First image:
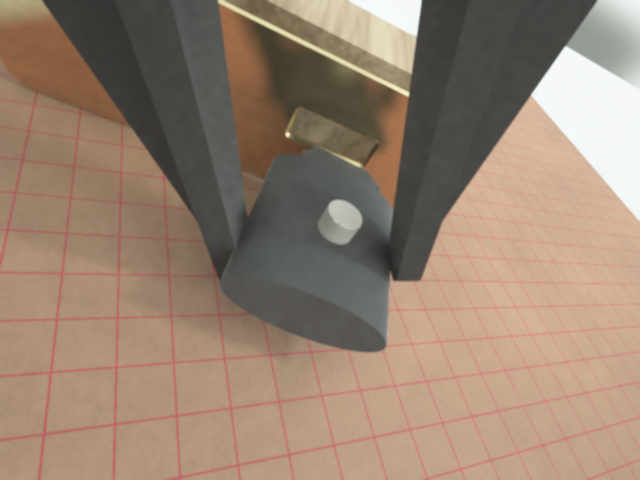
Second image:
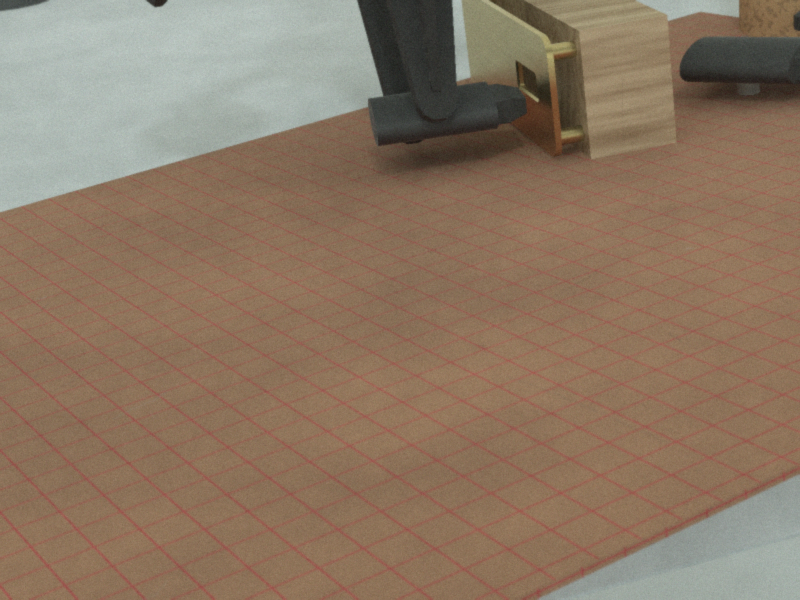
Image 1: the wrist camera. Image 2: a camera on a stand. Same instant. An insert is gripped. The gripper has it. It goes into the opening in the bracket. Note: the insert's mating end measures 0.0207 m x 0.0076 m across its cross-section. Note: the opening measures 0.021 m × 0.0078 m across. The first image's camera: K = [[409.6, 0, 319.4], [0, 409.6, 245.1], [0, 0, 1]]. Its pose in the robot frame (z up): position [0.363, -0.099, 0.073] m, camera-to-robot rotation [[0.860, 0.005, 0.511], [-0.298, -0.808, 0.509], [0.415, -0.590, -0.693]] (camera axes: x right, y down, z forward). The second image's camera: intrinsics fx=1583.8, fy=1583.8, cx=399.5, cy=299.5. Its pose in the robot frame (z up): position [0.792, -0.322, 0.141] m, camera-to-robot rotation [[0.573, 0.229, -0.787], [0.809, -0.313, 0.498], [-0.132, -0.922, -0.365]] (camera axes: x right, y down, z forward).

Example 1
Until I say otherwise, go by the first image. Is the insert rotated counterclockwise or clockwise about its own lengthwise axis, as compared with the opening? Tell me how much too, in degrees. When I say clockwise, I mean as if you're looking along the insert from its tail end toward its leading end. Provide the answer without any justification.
0 degrees
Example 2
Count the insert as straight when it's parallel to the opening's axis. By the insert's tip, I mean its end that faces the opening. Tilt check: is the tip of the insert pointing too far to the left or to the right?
right
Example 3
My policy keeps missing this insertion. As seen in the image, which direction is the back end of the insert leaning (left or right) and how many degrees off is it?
Left, 6 degrees
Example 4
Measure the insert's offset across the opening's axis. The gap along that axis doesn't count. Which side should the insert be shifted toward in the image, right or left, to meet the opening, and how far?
Left, 2.0 mm
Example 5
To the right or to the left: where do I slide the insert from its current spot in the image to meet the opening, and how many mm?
To the left, 2.0 mm
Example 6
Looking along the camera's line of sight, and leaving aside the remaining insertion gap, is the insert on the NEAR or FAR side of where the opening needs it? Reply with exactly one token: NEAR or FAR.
FAR
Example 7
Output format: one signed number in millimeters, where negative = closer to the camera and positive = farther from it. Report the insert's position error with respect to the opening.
5.9
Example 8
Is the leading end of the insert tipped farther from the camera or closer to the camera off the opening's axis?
Farther
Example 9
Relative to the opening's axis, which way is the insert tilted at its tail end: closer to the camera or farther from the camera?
Closer
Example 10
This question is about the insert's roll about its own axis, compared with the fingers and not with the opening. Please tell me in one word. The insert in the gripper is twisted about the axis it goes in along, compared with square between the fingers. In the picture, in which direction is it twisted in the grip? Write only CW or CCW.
CW
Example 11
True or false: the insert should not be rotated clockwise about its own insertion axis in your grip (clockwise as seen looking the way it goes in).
True
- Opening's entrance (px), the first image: [332, 138]
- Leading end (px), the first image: [339, 166]
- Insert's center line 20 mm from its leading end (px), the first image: [327, 218]
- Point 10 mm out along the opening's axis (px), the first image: [330, 163]
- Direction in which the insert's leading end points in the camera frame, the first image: [0.16, -0.70, 0.70]
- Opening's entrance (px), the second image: [526, 80]
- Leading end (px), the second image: [522, 100]
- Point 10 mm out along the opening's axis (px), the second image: [495, 86]
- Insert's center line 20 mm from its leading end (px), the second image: [457, 109]
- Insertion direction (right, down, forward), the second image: [0.97, -0.20, 0.15]
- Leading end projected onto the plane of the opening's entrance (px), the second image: [532, 98]
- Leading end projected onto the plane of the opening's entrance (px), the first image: [339, 159]
